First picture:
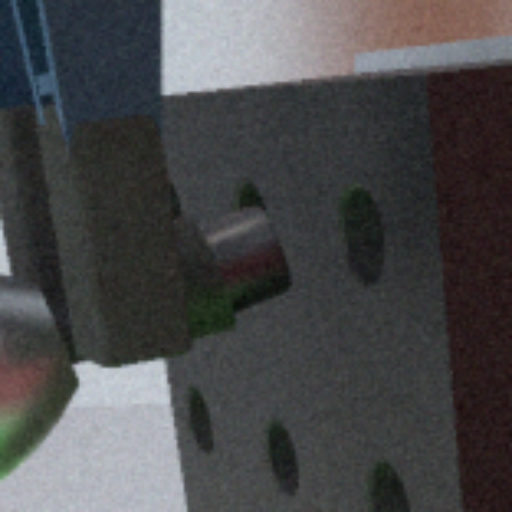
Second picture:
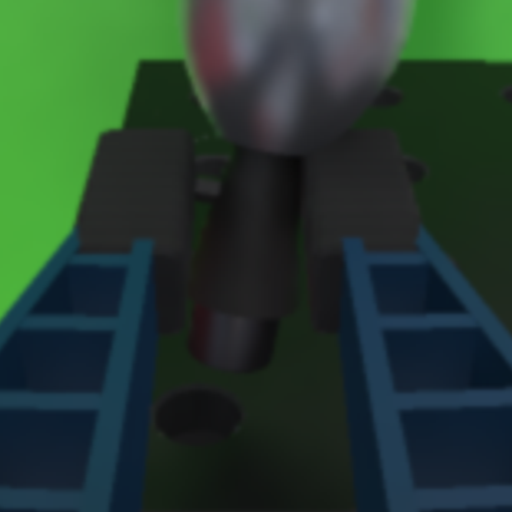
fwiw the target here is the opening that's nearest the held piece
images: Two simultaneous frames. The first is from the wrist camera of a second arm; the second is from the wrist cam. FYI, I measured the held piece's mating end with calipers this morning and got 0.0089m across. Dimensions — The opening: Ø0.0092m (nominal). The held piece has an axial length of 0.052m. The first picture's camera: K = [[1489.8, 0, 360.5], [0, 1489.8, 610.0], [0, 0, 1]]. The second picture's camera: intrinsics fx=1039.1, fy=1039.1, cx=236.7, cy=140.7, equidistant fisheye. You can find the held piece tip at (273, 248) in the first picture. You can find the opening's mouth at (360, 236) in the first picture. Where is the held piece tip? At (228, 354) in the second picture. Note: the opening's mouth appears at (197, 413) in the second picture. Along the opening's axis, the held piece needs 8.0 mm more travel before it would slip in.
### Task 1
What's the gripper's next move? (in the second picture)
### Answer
Tilt the held piece's tail end 11 deg left and 13 deg toward the camera, pivoting on its tip. Move the held piece 3.4 mm left. Then guide it straight in.
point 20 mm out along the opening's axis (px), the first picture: (170, 266)
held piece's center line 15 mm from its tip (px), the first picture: (132, 304)
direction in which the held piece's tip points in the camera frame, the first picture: [0.90, -0.40, 0.14]
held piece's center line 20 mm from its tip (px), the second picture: (264, 167)
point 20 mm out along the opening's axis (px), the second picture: (191, 256)
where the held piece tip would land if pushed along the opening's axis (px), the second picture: (229, 412)
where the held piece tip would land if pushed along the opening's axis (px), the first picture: (345, 236)

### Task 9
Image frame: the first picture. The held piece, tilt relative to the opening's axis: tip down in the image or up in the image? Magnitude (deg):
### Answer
12 deg up

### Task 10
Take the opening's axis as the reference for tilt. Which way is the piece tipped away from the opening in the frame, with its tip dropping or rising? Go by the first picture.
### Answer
rising
